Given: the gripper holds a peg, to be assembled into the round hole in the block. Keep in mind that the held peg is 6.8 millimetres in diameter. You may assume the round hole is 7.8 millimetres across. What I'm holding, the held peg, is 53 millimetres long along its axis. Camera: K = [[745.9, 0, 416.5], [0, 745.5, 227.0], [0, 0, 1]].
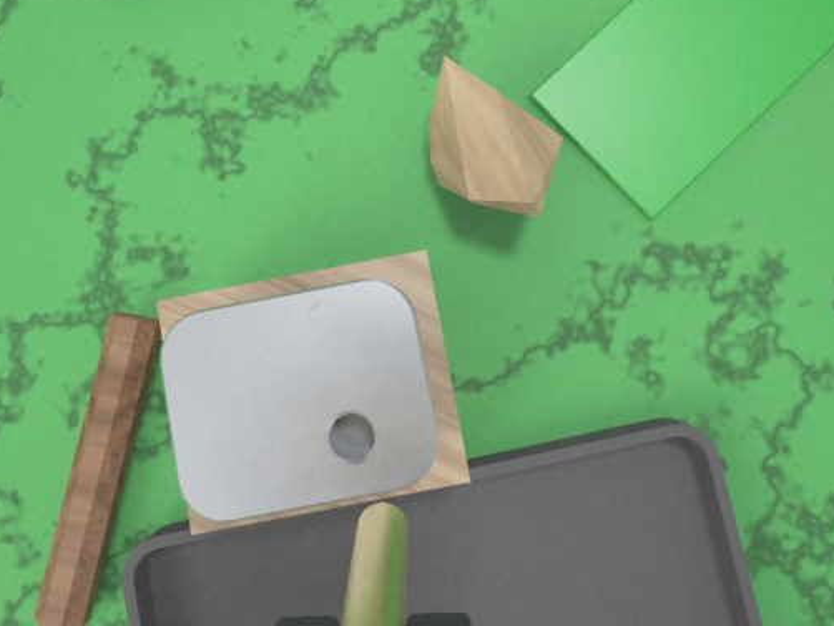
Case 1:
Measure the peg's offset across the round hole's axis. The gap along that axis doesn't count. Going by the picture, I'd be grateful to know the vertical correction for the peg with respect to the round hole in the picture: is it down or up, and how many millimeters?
Up, 7.8 mm

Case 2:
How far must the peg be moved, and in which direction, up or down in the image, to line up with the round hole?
7.8 mm up

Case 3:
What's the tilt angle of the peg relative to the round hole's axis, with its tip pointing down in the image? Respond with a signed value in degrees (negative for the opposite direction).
-7.0

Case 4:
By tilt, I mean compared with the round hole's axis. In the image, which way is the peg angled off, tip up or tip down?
Tip up
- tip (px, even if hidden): (382, 525)
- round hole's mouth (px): (351, 437)
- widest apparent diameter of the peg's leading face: 39 px
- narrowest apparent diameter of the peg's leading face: 39 px
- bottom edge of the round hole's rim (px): (351, 461)
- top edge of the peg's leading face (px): (382, 505)
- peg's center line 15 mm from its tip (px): (378, 578)
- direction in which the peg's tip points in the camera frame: [-0.01, -0.01, 1.00]
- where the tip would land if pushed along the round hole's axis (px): (392, 485)
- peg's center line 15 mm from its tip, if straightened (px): (374, 562)
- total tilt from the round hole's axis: 7.2°
